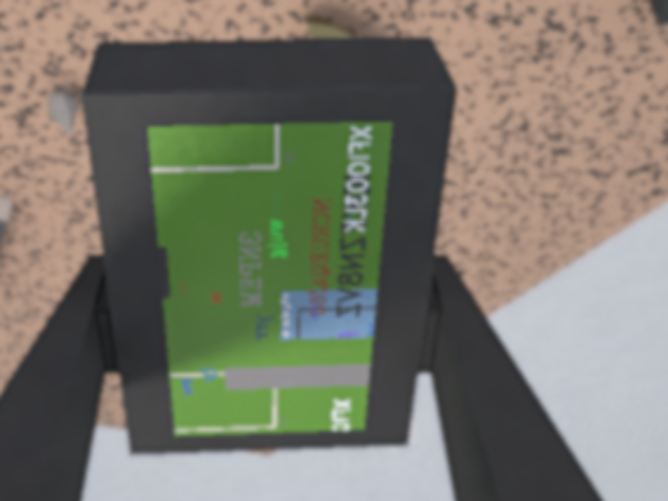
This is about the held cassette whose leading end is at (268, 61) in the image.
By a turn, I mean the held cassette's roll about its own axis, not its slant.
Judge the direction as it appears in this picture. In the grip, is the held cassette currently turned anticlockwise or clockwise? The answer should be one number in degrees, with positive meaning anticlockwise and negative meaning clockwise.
2

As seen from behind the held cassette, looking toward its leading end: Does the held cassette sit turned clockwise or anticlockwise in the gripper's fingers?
clockwise

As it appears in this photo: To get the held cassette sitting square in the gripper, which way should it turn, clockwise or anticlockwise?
clockwise

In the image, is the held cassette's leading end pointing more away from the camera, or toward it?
toward
